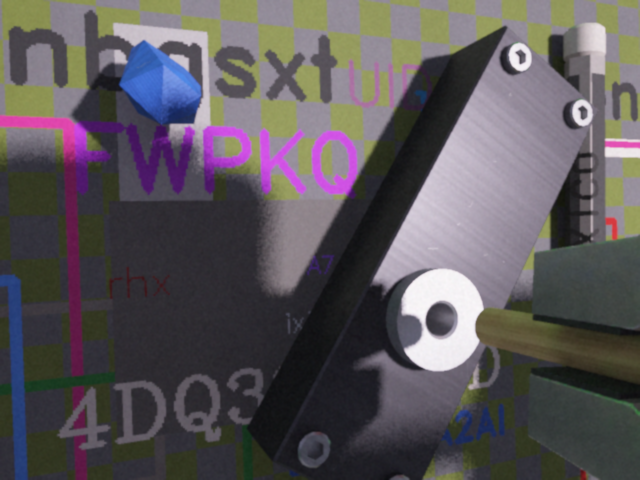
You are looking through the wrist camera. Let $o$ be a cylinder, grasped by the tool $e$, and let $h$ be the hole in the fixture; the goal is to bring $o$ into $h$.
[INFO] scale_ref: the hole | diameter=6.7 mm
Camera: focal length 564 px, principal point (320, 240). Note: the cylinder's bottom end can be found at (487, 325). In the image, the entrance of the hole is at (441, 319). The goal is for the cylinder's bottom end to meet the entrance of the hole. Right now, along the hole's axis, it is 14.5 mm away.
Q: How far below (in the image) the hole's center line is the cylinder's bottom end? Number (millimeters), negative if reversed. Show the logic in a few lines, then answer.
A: Tip at (487, 325), hole at (441, 319)
Gap along the axis ≈ 14.5 mm
Pushed straight in, it lands at (440, 315)
Its miss has a component of 3.7 px up in the image
Scale that way ≈ 5.09 px/mm
Offset = 3.7 / 5.09 = 0.7 mm
Answer: -0.7
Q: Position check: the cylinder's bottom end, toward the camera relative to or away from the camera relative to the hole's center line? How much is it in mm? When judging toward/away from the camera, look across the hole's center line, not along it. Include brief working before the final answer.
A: Tip at (487, 325), hole at (441, 319)
Gap along the axis ≈ 14.5 mm
Pushed straight in, it lands at (440, 315)
Its miss has a component of 2.4 px toward the camera
Scale that way ≈ 4.32 px/mm
Offset = 2.4 / 4.32 = 0.6 mm
Answer: 0.6 mm toward
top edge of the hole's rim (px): (445, 303)
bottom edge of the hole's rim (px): (438, 336)
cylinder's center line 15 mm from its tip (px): (551, 339)
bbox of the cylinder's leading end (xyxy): [475, 311, 498, 340]
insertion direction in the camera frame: [-0.36, 0.01, 0.93]
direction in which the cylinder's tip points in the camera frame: [-0.36, 0.01, 0.93]
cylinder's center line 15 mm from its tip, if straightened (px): (551, 339)
